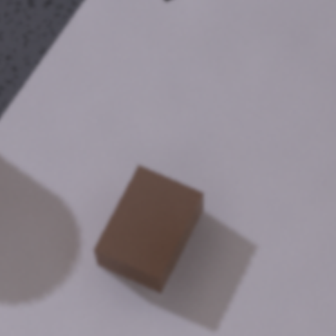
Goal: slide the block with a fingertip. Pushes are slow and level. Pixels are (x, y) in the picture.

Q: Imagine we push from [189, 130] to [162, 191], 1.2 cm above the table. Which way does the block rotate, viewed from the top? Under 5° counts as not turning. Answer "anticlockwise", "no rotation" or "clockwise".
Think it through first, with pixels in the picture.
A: In the picture, it goes mostly down.
The center of mass is at [149, 229].
The push's line passes through the center of mass.
Pushing down, through the center of mass, slides it with almost no turn.
Answer: no rotation
